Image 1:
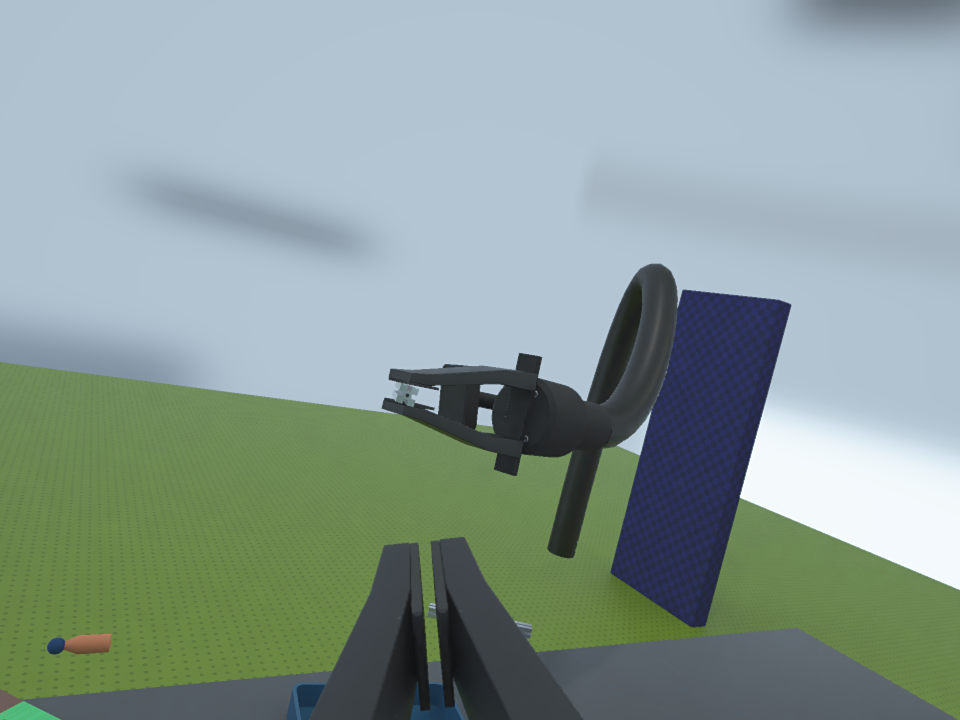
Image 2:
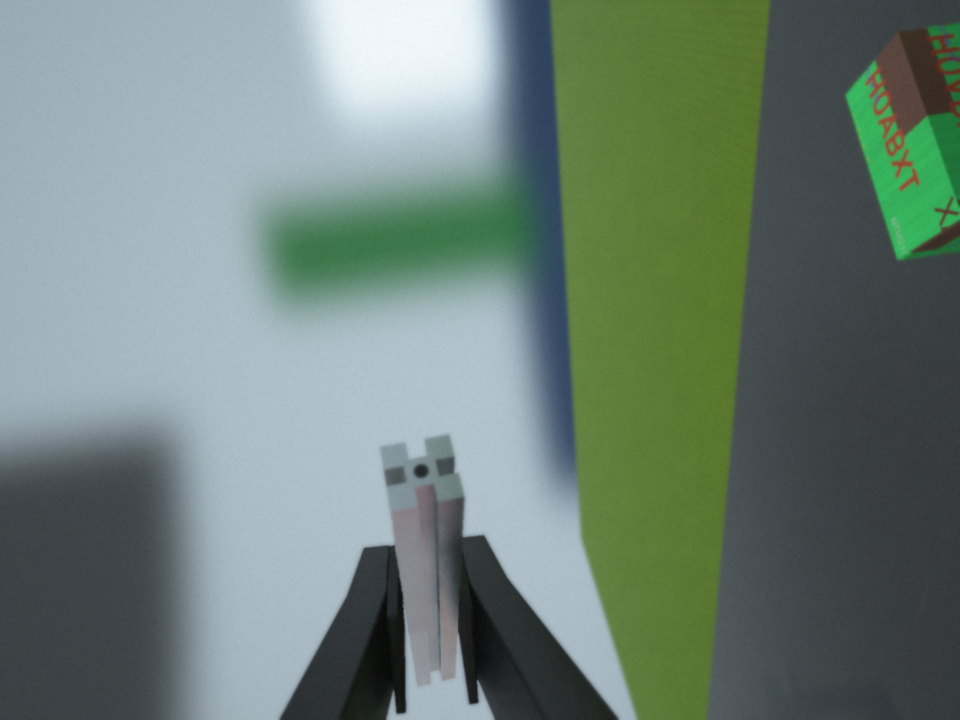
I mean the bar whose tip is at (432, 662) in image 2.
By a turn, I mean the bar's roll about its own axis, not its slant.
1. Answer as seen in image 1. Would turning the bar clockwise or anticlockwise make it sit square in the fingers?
Anticlockwise
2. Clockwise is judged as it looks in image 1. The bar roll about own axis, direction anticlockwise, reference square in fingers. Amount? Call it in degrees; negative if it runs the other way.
-6.3
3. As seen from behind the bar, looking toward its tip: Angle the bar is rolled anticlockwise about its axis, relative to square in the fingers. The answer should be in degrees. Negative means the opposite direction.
6.3
